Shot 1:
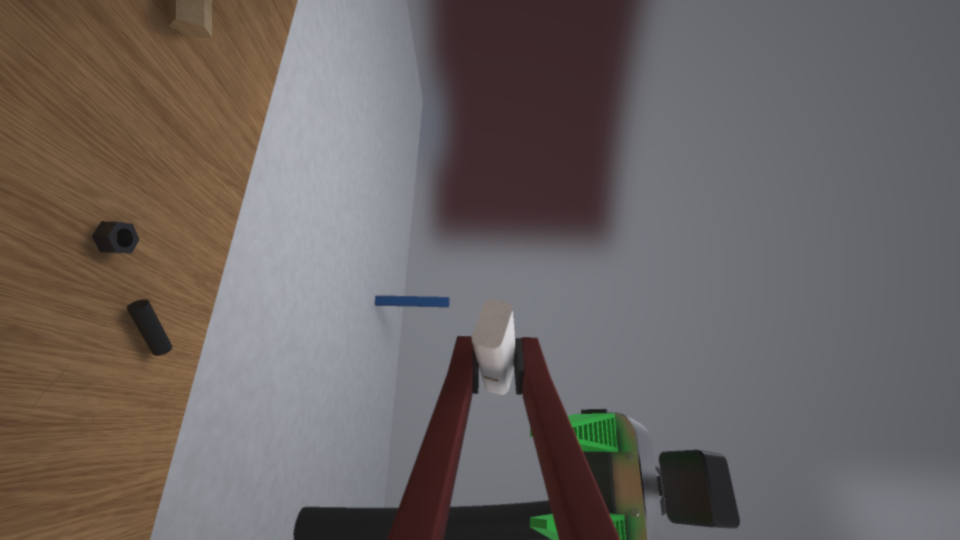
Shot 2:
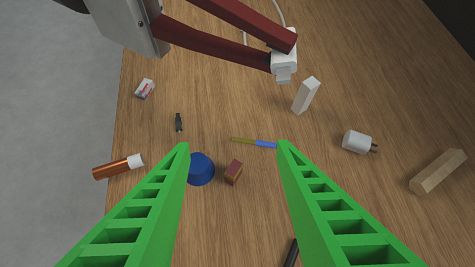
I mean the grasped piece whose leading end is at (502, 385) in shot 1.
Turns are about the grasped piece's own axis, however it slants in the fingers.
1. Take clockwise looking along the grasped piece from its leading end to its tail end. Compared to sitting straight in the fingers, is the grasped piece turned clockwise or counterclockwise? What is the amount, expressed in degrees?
Counterclockwise, 17°
